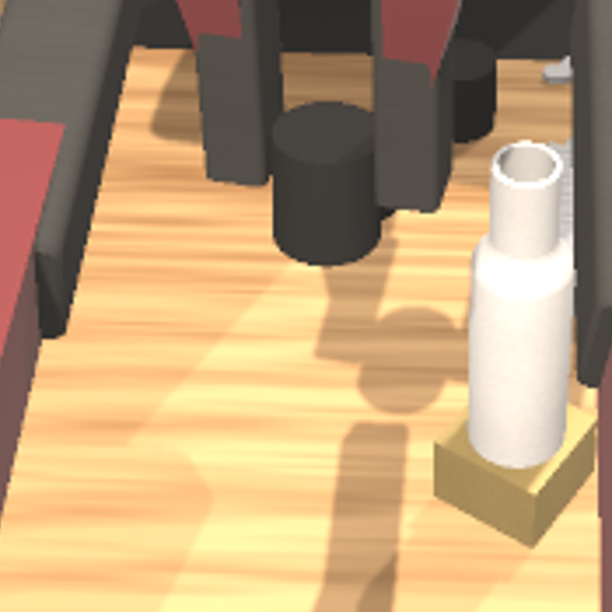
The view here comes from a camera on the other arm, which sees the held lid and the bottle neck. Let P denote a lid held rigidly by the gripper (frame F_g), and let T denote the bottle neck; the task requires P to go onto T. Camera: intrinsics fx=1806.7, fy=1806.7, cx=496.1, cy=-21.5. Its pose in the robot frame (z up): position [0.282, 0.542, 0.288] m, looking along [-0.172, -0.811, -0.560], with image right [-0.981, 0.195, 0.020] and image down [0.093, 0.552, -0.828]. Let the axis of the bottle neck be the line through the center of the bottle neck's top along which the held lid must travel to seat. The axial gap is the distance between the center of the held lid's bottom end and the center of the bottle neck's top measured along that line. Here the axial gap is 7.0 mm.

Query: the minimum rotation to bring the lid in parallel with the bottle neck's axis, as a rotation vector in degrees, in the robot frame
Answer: [-4, 3, 0]

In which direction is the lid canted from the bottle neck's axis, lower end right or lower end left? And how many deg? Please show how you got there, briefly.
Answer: Lower end at (327, 234)
10 mm back along its center line: (327, 183)
If it were straight, that would be at (325, 186)
The difference has a component of 2.2 px right
At about 6.34 px/mm, that's 2.2 / 6.34 = 0.3 mm
Its rear end leans asin(0.3 / 10) = 2° that way, so its lower end points left
Answer: 2 degrees left

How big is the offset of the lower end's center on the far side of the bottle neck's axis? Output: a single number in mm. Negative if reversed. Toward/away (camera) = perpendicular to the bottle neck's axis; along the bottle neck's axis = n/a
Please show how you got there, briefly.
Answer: Lower end at (327, 234), bottle neck at (526, 163)
Gap along the axis ≈ 7.0 mm
Pushed straight on, it lands at (328, 266)
Its miss has a component of 101.0 px toward the camera
Scale that way ≈ 3.94 px/mm
Offset = 101.0 / 3.94 = 25.6 mm
Answer: -25.6

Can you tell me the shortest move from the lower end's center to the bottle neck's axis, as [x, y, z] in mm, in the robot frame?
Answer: [-37.3, -19.8, 0.0]

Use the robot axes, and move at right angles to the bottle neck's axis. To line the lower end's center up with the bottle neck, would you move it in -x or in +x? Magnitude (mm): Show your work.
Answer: Move right ≈ 33.5 mm, along [-0.99, 0.16, 0.00]
Move away from the camera ≈ 25.6 mm, along [-0.16, -0.99, 0.00]
x: 33.5 × -0.99 + 25.6 × -0.16 = -37.3 mm
Answer: 37.3 mm -x

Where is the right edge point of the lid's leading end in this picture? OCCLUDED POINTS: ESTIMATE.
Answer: (381, 235)

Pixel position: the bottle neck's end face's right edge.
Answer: (562, 163)

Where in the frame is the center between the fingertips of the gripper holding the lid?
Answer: (330, 173)

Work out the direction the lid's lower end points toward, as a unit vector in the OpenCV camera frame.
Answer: [-0.05, 0.87, 0.49]

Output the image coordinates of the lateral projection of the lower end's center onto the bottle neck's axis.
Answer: (527, 132)
